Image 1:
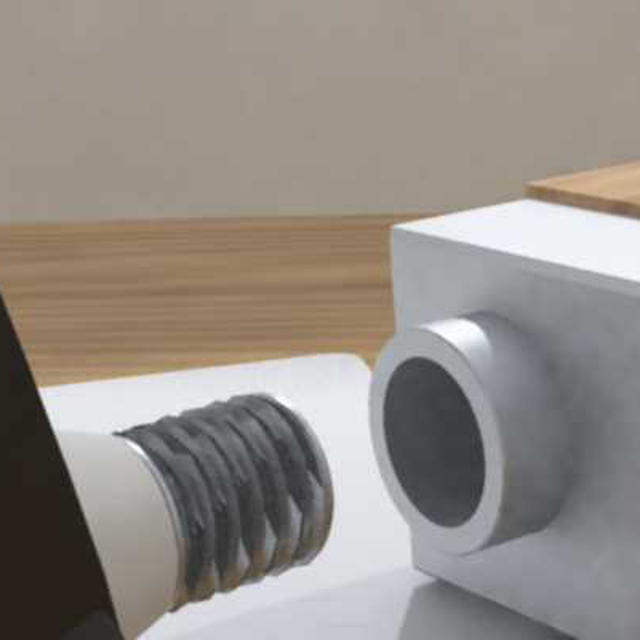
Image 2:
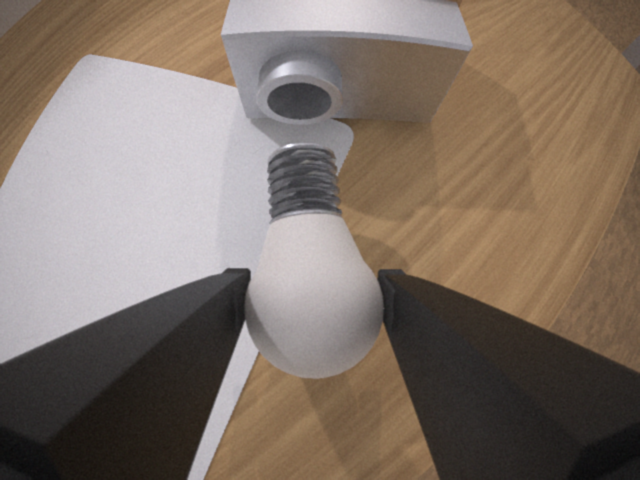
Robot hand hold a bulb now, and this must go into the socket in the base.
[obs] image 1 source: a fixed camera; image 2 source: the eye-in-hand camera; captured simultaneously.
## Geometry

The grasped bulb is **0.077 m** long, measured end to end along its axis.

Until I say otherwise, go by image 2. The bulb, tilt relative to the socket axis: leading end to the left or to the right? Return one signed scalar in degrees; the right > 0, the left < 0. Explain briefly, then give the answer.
Leading end at (301, 157)
50 mm back along its center line: (312, 295)
If it were straight, that would be at (298, 295)
The difference has a component of 14.2 px to the right
At about 3.01 px/mm, that's 14.2 / 3.01 = 4.7 mm
Its back end leans asin(4.7 / 50) = 5° that way, so its leading end points to the left
=> -5
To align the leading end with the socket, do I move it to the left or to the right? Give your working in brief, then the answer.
Leading end at (301, 157), socket at (299, 102)
Gap along the axis ≈ 26.8 mm
Pushed straight in, it lands at (302, 99)
Its miss has a component of 3.5 px to the right
Scale that way ≈ 2.47 px/mm
Offset = 3.5 / 2.47 = 1.4 mm
=> Left
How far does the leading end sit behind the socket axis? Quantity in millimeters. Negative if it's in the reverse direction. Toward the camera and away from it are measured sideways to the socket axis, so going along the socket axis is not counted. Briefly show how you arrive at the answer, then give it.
Image 2: leading end at (301, 157), socket at (299, 102)
Image 1: leading end at (281, 477), socket at (432, 442)
Let g be the gap along the axis, d the offset away from image 2's camera, and s the offset to the right in image 2
s ≈ 1.4 mm
In image 2 it looks 20.5 mm out along the axis: 0.81 g + 0.59 d = 20.5
In image 1 it looks -1.1 mm across the axis (down is positive): 0.91 d + 0.41 s = -1.1
Solving: g = 26.6 mm, d = -1.8 mm
=> -1.8
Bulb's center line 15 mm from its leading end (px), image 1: (191, 506)
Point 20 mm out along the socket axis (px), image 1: (318, 474)
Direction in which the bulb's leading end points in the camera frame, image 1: [0.68, -0.19, 0.71]
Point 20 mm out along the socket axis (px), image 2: (297, 144)
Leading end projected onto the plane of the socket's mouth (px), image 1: (437, 433)
